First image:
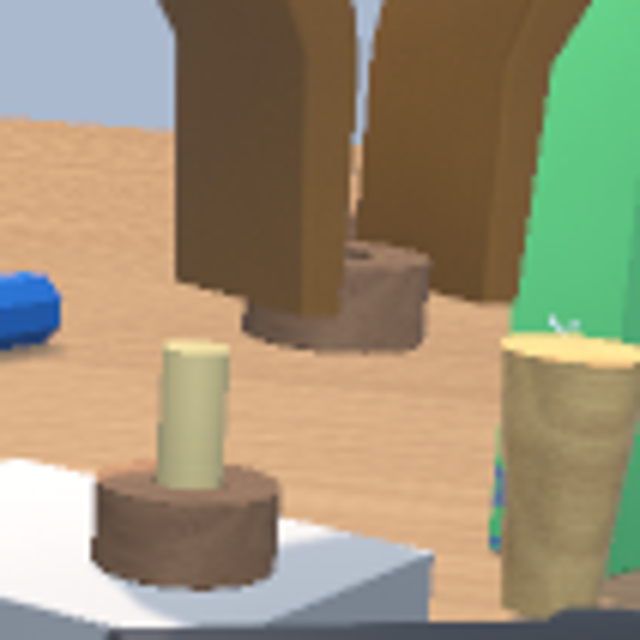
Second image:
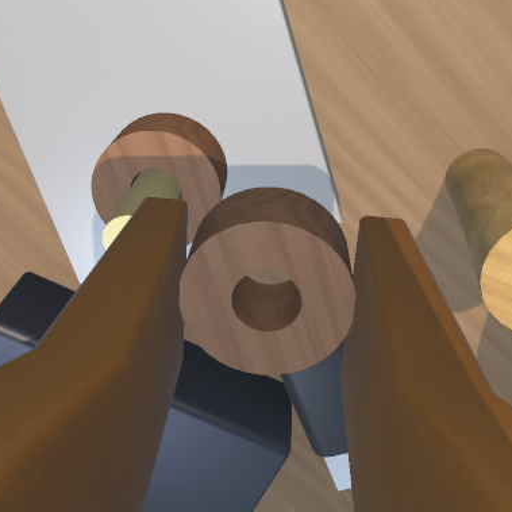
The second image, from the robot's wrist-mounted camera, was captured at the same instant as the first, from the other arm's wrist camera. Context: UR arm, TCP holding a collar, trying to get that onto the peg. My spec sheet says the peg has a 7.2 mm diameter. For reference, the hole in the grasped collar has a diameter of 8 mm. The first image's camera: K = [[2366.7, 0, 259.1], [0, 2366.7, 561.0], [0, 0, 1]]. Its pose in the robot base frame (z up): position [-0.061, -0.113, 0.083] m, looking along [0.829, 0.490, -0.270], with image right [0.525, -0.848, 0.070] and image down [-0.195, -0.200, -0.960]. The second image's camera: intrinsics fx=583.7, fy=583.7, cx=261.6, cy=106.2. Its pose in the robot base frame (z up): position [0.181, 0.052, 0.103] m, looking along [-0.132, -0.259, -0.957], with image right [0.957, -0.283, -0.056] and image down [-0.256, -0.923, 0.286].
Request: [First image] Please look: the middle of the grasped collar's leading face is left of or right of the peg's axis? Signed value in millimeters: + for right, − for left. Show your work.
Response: Leading end at (332, 337), peg at (196, 347)
Gap along the axis ≈ 0.1 mm
Pushed straight on, it lands at (332, 338)
Its miss has a component of 134.6 px right
Scale that way ≈ 9.16 px/mm
Offset = 134.6 / 9.16 = 14.7 mm
Answer: 14.7
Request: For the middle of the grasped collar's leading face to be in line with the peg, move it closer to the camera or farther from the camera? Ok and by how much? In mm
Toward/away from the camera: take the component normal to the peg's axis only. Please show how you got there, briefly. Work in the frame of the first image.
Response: The first image: leading end at (332, 337), peg at (196, 347)
The second image: leading end at (269, 257), peg at (129, 240)
Let g be the gap along the axis, d the offset away from the first image's camera, and s the offset to the right in the first image
s ≈ 14.7 mm
In the first image it looks 2.1 mm out along the axis: 0.98 g + 0.18 d - 0.01 s = 2.1
In the second image it looks -5.9 mm out along the axis: 0.55 g - 0.81 d + 0.2 s = -5.9
Solving: g = 0.3 mm, d = 11.1 mm
Answer: closer, 11.1 mm
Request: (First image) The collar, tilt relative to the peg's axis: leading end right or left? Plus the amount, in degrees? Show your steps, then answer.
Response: Leading end at (332, 337)
10 mm back along its center line: (339, 247)
If it were straight, that would be at (339, 247)
The difference has a component of 0.0 px right
At about 9.07 px/mm, that's 0.0 / 9.07 = 0.0 mm
Its back end leans asin(0.0 / 10) = 0° that way
Answer: 0°
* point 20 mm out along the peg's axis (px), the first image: (208, 159)
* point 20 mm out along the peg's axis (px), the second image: (73, 344)
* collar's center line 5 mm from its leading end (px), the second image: (268, 279)
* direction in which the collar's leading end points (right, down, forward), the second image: [0.06, -0.29, 0.96]
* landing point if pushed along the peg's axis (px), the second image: (269, 256)
